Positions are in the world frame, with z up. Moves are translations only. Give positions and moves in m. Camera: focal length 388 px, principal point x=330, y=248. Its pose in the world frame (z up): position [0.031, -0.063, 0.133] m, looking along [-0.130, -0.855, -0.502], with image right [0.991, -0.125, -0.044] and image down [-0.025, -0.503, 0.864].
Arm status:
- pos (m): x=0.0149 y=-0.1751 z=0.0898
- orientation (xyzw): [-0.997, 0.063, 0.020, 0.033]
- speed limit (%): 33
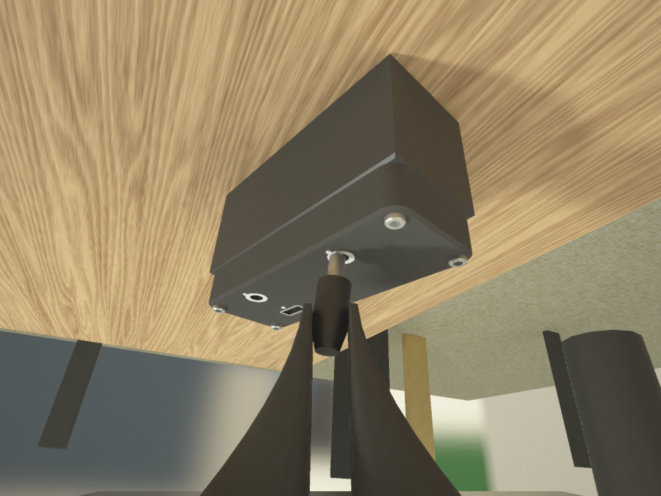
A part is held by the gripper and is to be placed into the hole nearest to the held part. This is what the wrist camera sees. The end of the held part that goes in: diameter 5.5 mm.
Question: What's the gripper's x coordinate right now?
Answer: 0.0149 m
